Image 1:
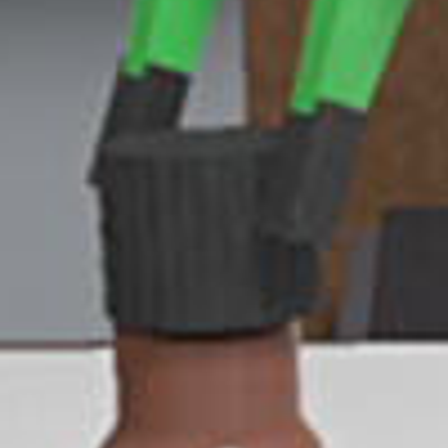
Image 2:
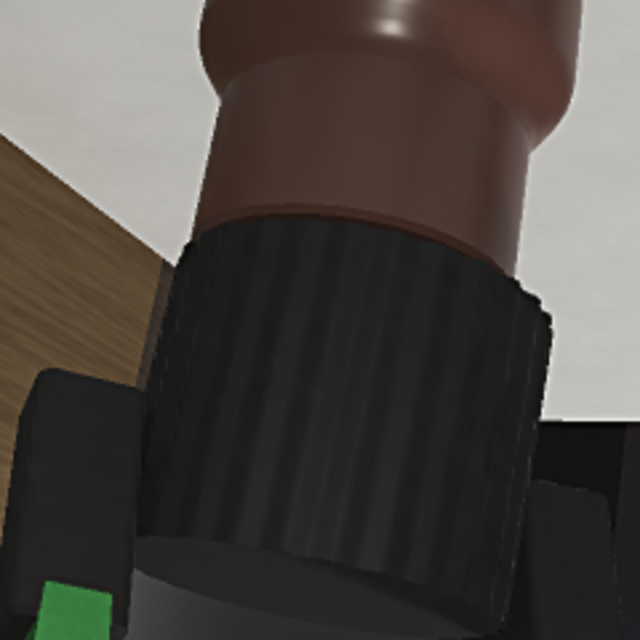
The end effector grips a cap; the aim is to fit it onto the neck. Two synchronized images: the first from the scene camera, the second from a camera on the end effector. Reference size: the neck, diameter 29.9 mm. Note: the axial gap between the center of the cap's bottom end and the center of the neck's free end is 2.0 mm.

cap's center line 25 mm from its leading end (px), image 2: (309,571)

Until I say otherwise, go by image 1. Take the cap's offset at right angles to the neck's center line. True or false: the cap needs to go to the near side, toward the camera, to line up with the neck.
False

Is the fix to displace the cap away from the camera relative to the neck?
Yes
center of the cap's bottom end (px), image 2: (364,303)
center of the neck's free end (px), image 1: (205,320)
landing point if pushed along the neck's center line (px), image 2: (367,283)
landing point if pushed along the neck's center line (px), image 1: (214,321)
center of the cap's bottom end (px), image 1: (214,309)
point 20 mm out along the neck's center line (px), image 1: (201,196)
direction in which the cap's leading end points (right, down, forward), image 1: [0.04, 0.99, 0.17]

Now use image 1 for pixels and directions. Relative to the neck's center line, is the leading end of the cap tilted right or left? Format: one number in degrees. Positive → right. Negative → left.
1
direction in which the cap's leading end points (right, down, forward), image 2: [0.20, -0.91, 0.38]
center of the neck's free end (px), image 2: (348,280)

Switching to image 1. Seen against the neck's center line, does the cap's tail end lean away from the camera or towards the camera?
away
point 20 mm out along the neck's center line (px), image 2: (312,492)

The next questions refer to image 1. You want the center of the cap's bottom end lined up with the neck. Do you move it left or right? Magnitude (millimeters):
left, 1.4 mm

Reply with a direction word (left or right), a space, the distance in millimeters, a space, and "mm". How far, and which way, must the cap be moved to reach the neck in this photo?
left 1.4 mm

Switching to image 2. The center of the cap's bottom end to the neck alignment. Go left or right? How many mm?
left, 1.7 mm

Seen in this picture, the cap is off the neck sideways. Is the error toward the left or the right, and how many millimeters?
Toward the right, 1.7 mm
